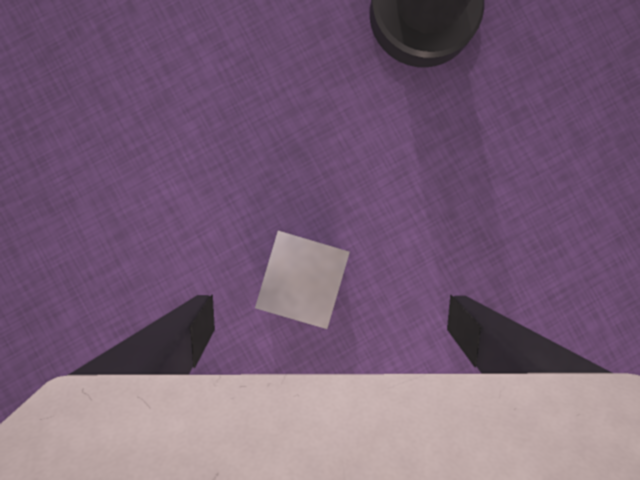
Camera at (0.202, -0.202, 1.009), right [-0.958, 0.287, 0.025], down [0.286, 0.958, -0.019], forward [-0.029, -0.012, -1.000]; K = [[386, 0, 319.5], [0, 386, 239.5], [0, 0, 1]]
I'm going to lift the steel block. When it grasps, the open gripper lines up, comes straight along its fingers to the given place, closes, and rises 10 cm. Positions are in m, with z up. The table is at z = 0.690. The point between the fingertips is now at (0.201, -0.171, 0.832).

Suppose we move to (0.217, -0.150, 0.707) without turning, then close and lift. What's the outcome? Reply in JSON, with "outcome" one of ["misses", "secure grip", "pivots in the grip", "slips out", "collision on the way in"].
{"outcome": "slips out"}

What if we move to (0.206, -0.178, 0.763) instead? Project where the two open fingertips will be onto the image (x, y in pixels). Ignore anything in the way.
(230, 285) and (399, 286)

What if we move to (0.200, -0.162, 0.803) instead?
(233, 319) and (435, 319)

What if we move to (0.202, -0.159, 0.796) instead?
(235, 321) and (429, 321)

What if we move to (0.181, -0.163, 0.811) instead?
(265, 308) and (473, 308)

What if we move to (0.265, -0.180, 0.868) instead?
(8, 357) and (309, 357)

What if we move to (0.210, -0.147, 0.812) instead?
(220, 356) and (431, 355)

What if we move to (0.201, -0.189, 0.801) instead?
(219, 269) and (417, 270)

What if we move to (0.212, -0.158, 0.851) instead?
(185, 359) and (448, 359)
